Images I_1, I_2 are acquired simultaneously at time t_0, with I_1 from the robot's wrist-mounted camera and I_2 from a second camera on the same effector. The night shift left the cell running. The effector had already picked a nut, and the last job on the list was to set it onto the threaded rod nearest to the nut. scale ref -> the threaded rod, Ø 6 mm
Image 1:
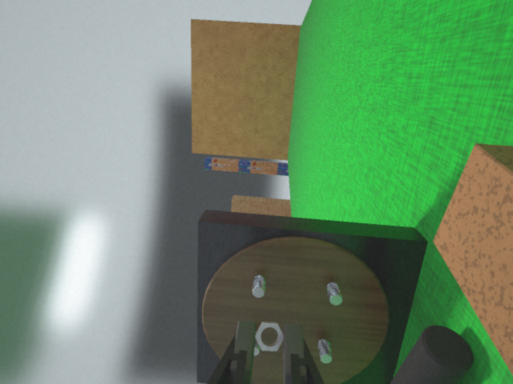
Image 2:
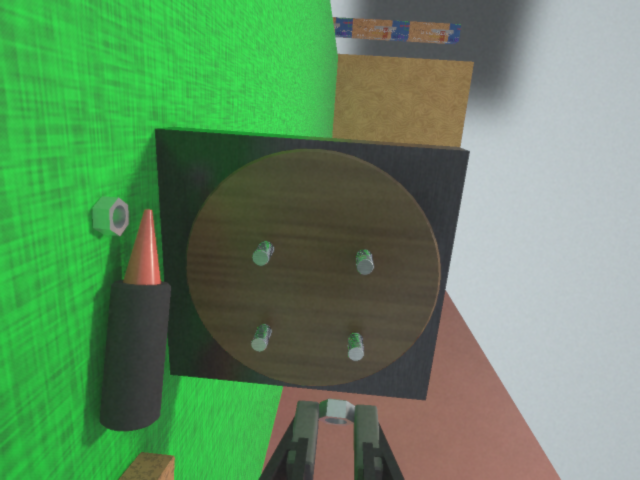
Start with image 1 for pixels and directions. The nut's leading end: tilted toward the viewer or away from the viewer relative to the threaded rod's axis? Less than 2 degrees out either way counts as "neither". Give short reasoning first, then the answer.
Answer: If it were straight, the nut would be seen about 42° from end-on
It's seen about 7° from end-on
Its rear end leans 42 - 7 = 35° toward the viewer, so its leading end points away from the viewer
=> Away
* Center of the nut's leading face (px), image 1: [269, 335]
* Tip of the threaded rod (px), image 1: [258, 292]
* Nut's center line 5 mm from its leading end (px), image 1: [269, 336]
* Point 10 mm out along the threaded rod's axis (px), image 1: [256, 306]
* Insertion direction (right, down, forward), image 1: [0.07, -0.31, 0.95]
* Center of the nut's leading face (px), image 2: [337, 403]
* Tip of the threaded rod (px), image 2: [355, 354]
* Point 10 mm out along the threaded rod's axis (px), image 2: [356, 370]
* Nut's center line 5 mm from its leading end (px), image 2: [335, 420]
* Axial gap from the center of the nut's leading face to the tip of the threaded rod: 26.8 mm
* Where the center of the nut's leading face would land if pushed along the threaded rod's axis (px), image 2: [339, 353]
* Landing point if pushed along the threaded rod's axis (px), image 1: [271, 293]
